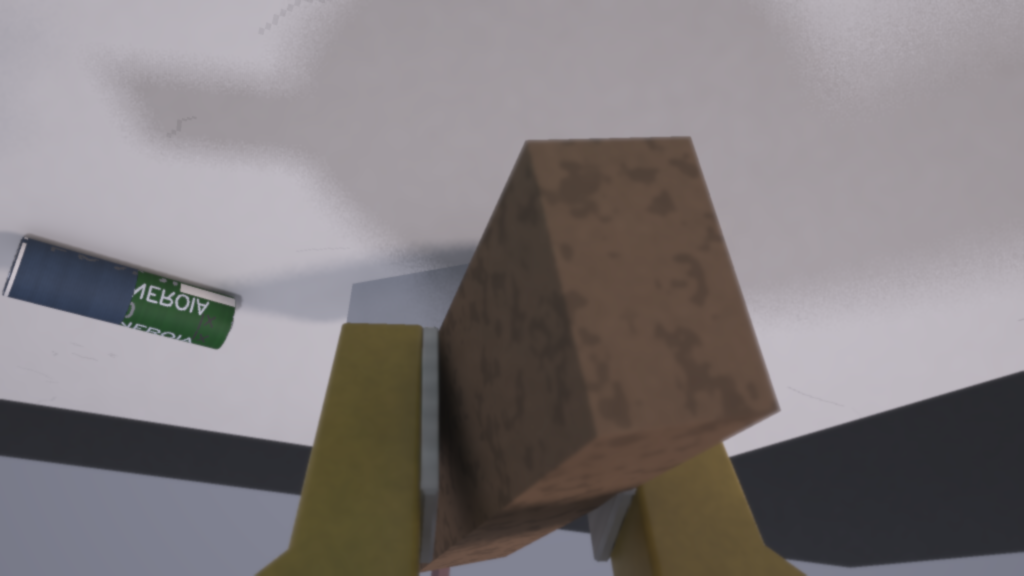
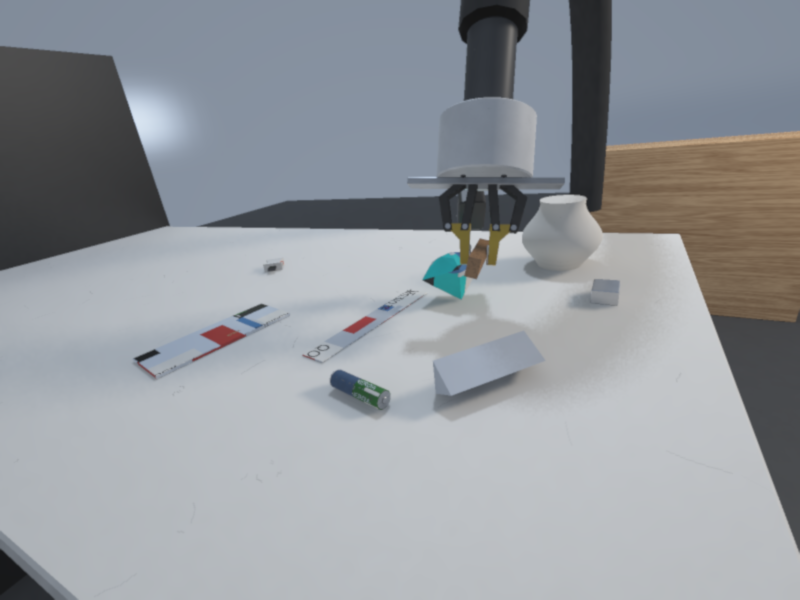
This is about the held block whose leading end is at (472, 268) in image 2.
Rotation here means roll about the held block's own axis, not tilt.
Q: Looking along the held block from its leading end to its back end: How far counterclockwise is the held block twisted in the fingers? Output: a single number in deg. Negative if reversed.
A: -10

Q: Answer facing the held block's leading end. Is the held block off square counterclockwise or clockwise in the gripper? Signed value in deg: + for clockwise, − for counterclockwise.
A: 10

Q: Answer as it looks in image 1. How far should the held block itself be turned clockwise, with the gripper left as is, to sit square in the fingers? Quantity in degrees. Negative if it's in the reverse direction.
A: 10

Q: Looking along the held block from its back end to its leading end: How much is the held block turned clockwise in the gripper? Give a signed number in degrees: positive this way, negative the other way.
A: -10
